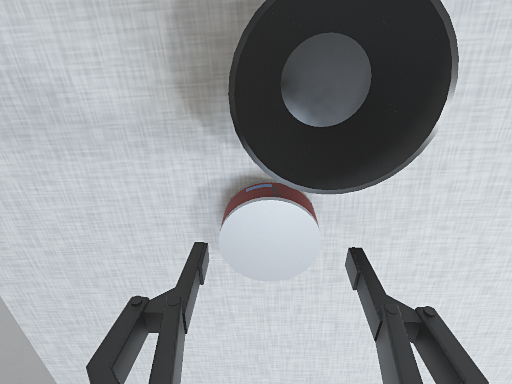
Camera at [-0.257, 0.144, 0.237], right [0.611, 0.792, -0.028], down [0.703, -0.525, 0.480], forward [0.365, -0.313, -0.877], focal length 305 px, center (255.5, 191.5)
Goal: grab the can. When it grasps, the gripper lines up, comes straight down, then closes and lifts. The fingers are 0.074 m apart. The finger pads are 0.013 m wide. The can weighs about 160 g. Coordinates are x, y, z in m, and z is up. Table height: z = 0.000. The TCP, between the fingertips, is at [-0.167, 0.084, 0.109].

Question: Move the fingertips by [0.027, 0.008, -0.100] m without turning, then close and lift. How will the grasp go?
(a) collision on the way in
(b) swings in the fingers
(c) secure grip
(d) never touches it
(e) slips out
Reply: a

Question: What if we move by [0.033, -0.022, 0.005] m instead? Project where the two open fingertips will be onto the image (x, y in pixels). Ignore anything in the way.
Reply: [217, 309] and [343, 314]

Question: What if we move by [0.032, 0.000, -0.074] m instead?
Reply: [250, 216] and [344, 219]
